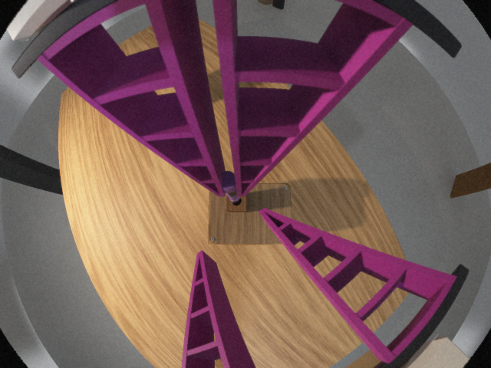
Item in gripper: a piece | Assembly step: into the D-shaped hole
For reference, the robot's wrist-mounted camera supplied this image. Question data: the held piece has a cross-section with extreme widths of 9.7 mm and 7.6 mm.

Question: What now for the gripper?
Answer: It's lined up and straight, so guide it straight in.

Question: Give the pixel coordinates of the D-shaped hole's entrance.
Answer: (236, 200)

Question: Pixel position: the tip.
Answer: (234, 196)

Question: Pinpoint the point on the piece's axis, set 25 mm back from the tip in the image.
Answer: (232, 191)

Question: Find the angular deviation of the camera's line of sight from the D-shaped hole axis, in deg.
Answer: 7

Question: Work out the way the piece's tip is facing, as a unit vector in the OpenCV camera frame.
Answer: [0.00, 0.21, 0.98]

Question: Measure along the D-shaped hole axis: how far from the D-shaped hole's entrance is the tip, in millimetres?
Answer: Unclear when looking along the axis: roughly 14 to 33 mm. A look from the side would settle it.

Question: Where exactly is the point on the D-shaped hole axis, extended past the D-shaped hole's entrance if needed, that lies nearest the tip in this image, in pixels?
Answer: (234, 196)

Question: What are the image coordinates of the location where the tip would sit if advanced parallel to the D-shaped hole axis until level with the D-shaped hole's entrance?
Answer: (236, 200)
